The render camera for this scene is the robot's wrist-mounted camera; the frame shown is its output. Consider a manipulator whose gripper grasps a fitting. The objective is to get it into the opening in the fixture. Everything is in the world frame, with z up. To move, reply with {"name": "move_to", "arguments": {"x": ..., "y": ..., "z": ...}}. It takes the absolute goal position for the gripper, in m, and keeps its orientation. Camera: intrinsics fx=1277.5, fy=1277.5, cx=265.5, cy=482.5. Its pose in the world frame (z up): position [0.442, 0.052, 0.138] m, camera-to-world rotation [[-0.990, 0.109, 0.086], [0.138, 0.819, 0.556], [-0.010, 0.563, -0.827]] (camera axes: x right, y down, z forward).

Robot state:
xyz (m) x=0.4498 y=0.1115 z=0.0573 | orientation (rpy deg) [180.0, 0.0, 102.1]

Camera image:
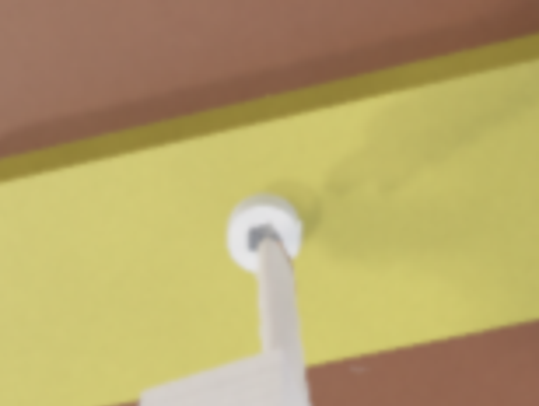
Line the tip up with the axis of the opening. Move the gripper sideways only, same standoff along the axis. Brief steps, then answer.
Now at x=0.4498 y=0.1115 z=0.0573
Move by x=0.0012 y=0.0004 z=0.0000
x: 0.4498 + 0.0012 = 0.4510
y: 0.1115 + 0.0004 = 0.1119
z: 0.0573 + 0.0000 = 0.0573
So: {"name": "move_to", "arguments": {"x": 0.4510, "y": 0.1119, "z": 0.0573}}
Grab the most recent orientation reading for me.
[180.0, 0.0, 102.1]
